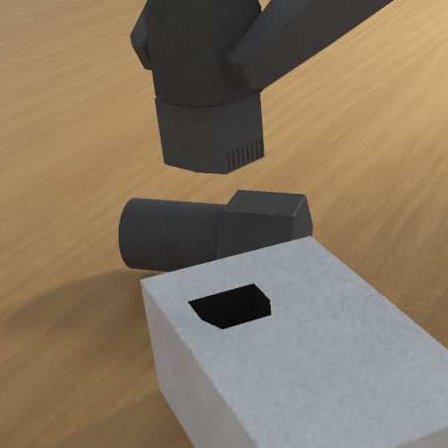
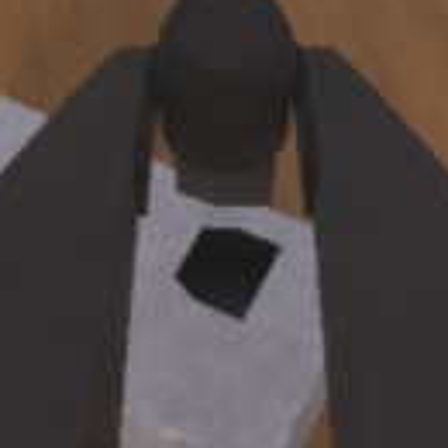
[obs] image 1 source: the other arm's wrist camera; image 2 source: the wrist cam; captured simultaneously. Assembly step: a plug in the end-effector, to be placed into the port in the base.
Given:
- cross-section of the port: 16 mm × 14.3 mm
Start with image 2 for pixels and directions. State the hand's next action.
Turn the plug 26° clockwise, as seen from its rear end. Then guide it straight in.

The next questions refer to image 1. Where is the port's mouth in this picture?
(233, 306)

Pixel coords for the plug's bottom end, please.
(218, 159)

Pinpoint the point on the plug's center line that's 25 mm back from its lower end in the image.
(204, 18)

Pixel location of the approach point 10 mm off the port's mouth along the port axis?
(229, 265)

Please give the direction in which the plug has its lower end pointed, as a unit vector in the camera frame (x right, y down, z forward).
[0.03, 0.83, 0.56]

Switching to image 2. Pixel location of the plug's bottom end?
(224, 162)

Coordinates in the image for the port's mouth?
(225, 267)

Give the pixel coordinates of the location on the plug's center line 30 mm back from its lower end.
(226, 34)

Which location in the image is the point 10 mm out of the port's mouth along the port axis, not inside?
(224, 238)

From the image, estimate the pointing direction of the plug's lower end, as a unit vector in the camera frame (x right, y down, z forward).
[-0.02, 0.64, 0.77]

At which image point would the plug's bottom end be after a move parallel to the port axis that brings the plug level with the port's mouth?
(225, 267)

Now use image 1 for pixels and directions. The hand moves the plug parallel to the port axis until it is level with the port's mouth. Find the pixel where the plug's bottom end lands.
(233, 306)

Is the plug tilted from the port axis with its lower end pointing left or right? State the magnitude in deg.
0°
